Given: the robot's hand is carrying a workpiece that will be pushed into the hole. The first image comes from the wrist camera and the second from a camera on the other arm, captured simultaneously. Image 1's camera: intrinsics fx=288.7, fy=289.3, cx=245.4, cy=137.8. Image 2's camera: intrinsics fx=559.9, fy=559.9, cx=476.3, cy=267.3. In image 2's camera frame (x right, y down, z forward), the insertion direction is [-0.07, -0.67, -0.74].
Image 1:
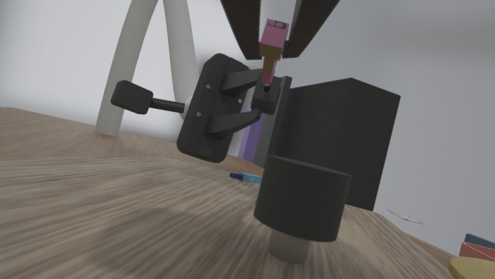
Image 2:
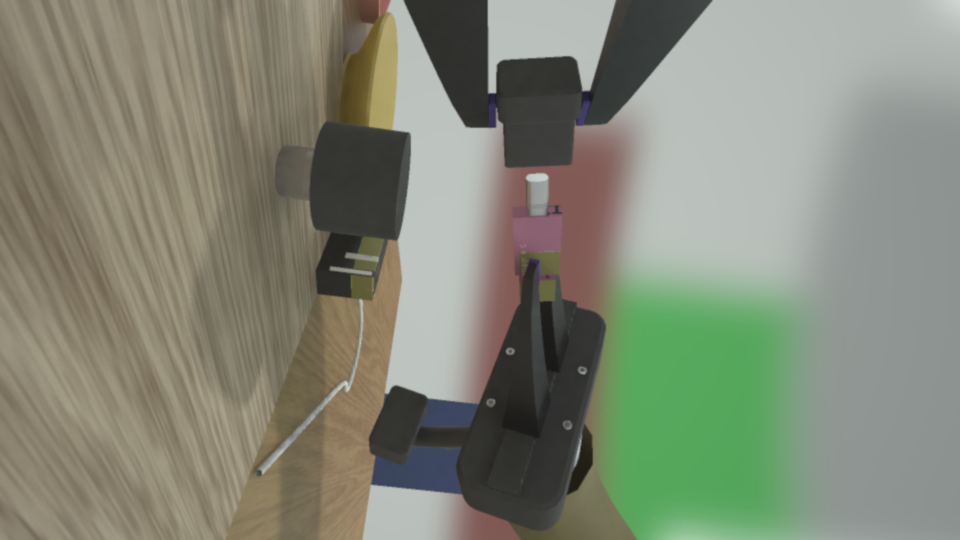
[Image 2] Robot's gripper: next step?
It's lined up and straight, so guide it straight in.

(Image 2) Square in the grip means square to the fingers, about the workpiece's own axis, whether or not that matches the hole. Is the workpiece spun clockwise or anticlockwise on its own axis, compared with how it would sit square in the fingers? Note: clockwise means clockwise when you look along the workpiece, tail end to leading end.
clockwise

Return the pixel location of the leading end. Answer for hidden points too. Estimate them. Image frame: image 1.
[268, 81]

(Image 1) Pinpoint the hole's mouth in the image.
[267, 87]

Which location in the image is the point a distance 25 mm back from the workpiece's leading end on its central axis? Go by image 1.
[270, 65]

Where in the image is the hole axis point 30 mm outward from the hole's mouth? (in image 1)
[269, 70]

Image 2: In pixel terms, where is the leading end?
[537, 177]

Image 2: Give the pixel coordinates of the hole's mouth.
[537, 150]

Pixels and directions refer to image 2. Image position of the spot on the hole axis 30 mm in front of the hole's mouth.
[536, 215]

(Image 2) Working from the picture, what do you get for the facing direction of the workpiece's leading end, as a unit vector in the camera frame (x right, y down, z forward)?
[-0.08, -0.67, -0.74]

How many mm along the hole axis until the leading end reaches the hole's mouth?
11.7 mm

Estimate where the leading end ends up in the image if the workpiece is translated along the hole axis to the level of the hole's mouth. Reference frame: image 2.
[537, 150]

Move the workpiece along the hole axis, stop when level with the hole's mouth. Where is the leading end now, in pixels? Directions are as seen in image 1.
[267, 87]
